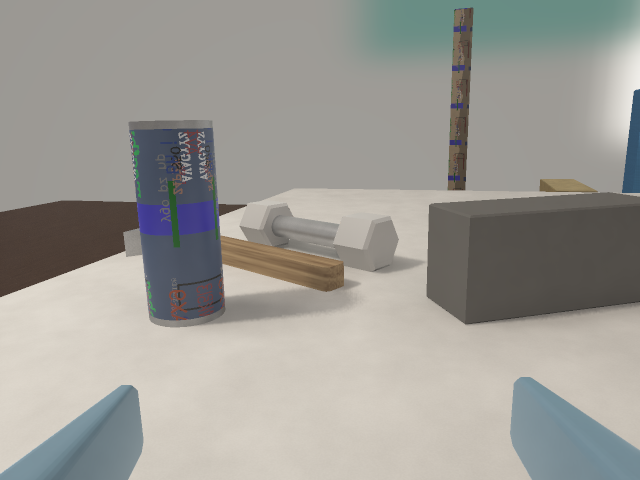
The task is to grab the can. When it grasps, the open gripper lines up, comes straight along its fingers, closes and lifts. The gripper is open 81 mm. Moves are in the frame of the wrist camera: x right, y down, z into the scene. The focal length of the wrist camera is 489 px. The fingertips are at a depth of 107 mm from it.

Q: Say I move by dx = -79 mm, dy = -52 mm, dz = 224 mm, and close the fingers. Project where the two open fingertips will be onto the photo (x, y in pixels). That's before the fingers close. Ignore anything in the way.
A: [145, 220] and [265, 217]

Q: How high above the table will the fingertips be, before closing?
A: 69 mm

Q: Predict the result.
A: A finger hits the can on the way in.
